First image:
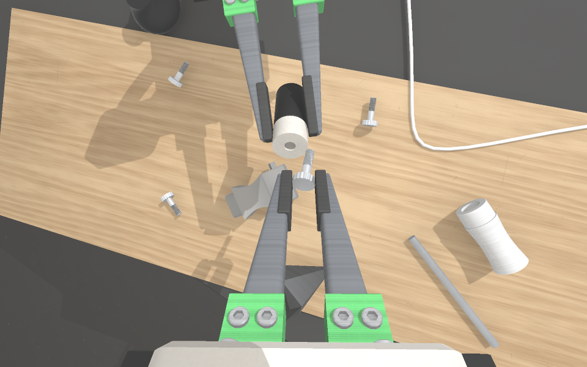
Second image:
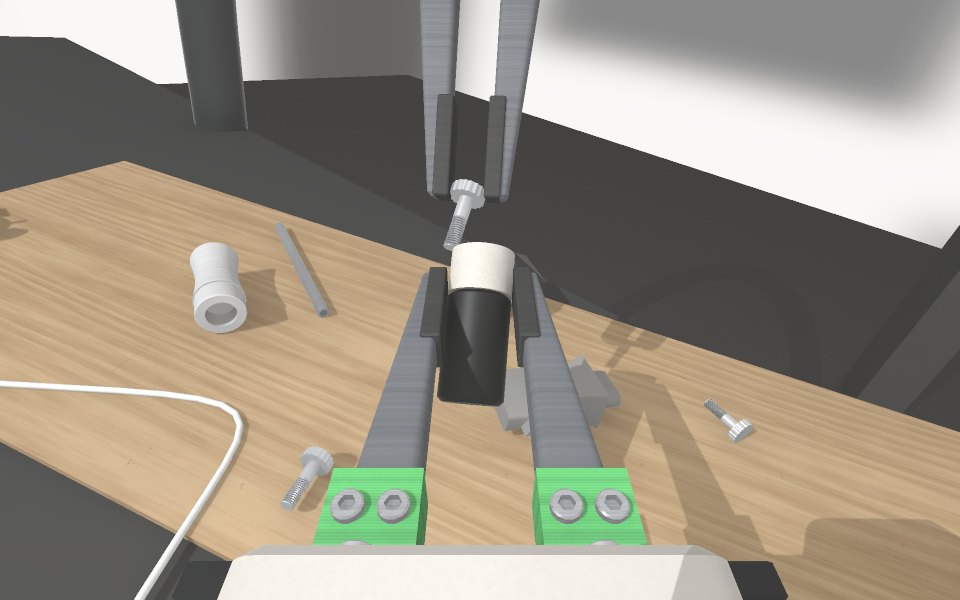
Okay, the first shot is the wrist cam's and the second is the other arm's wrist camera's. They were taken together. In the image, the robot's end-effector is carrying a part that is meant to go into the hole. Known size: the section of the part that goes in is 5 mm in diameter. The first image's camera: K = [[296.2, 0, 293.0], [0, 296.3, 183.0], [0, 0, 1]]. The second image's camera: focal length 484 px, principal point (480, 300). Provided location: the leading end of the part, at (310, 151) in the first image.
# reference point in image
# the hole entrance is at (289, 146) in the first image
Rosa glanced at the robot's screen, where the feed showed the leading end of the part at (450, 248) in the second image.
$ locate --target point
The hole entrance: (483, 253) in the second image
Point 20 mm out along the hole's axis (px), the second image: (488, 195)
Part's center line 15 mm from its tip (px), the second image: (463, 207)
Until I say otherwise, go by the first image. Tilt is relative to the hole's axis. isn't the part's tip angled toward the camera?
yes
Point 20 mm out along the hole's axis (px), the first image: (289, 174)
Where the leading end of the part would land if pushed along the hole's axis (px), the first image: (310, 148)
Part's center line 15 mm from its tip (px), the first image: (305, 173)
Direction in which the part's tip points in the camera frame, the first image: [0.19, -0.82, 0.54]
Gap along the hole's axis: 0.002 m
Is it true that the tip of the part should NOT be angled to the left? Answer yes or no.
no
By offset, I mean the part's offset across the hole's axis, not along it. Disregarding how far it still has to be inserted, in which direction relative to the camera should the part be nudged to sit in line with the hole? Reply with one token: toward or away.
toward
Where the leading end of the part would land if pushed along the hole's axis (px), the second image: (449, 253)
